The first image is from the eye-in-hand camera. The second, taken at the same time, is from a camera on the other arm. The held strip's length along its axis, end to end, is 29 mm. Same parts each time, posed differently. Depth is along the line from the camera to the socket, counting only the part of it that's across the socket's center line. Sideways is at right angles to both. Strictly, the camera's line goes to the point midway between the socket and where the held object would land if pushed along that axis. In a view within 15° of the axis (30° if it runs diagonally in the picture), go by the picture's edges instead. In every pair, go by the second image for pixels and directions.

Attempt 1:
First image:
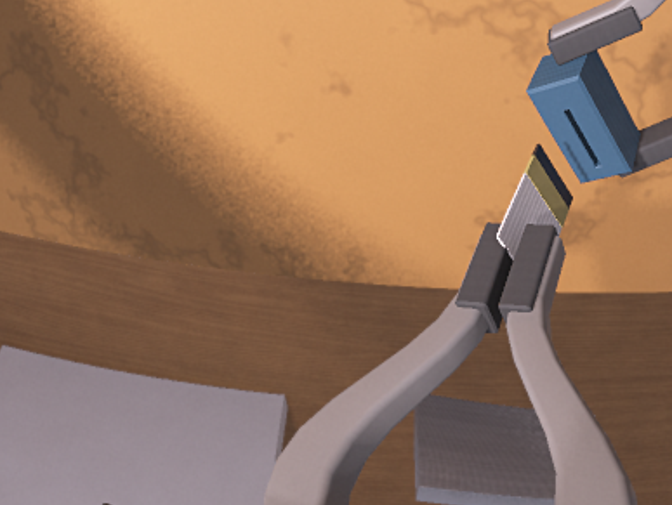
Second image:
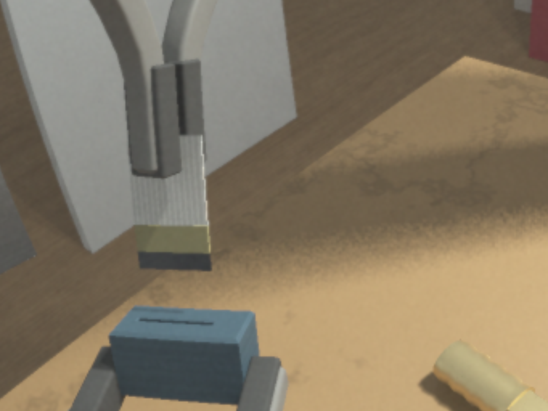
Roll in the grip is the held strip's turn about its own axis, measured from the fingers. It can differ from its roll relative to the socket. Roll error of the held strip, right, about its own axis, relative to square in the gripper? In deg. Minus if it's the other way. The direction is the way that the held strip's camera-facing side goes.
16.5
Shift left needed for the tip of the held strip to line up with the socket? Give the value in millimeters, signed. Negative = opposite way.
1.9
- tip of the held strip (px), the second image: (175, 269)
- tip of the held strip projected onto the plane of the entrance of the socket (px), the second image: (181, 311)
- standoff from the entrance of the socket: 10.1 mm

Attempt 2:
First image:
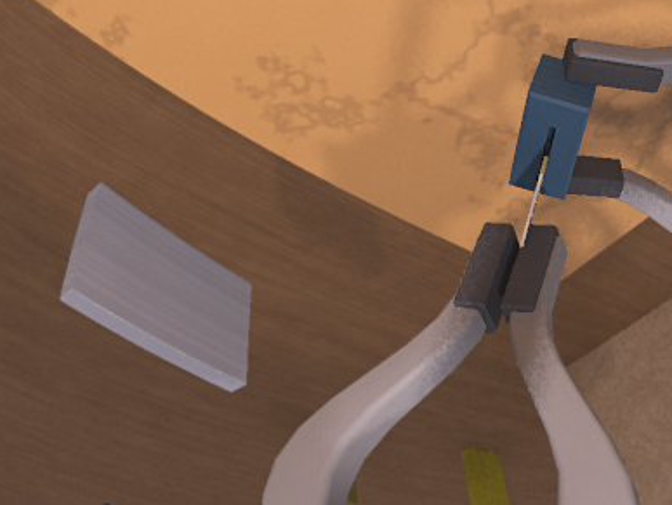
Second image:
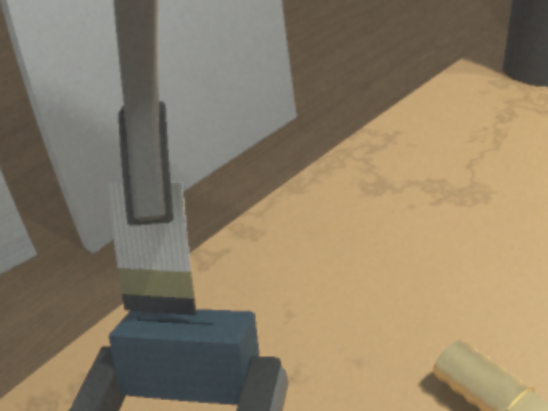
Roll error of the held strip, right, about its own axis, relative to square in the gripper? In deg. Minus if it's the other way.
-23.3
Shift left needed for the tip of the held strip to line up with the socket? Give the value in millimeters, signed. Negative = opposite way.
-2.9
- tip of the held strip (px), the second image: (159, 312)
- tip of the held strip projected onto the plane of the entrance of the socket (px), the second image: (161, 320)
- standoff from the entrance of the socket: 2.1 mm

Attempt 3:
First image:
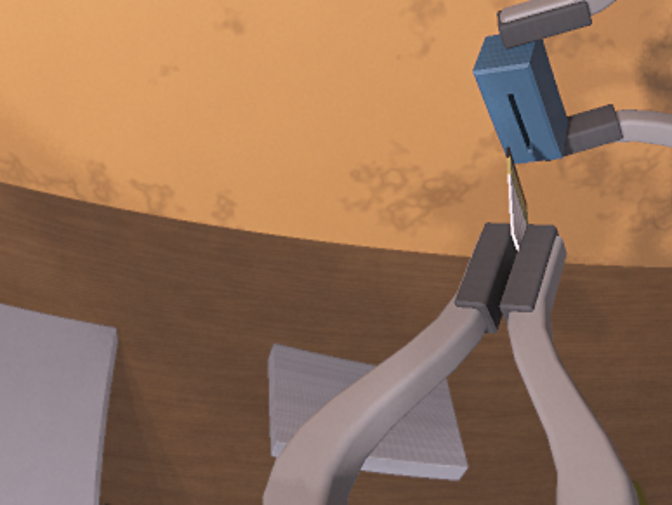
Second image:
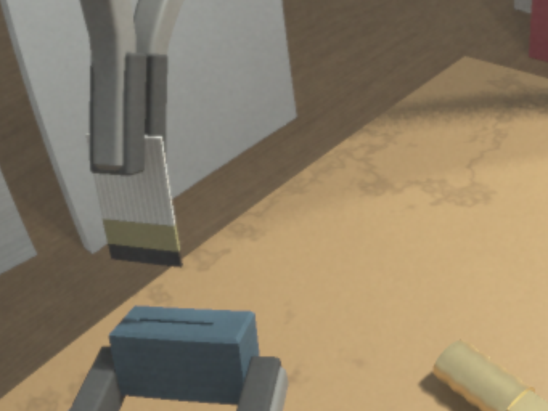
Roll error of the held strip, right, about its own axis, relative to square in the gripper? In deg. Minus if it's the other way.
0.5
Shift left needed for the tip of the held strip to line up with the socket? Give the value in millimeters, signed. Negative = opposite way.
-4.2
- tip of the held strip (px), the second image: (146, 262)
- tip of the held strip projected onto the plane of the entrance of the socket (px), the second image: (155, 319)
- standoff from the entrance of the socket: 13.4 mm

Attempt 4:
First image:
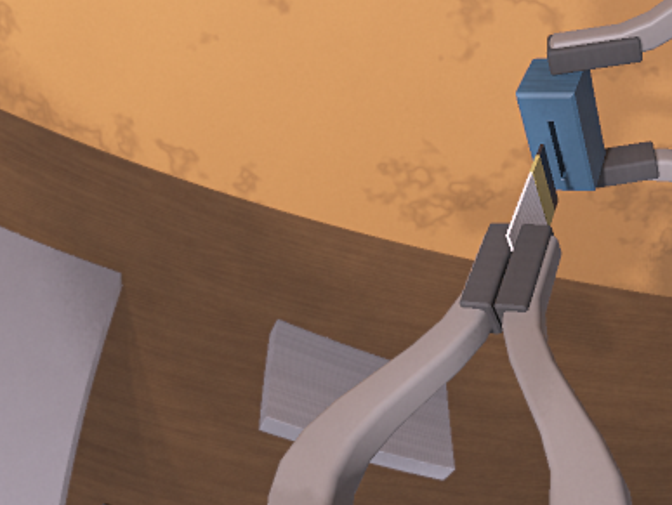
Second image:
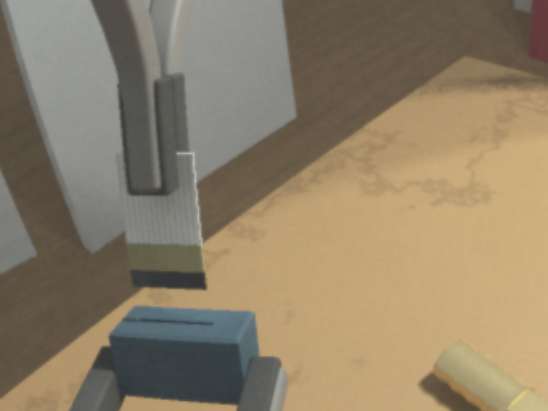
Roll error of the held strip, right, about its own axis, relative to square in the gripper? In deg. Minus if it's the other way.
0.0
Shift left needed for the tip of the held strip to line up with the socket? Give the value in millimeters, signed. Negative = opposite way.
0.0
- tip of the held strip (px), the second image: (169, 287)
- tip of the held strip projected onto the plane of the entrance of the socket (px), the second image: (174, 321)
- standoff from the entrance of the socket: 7.9 mm
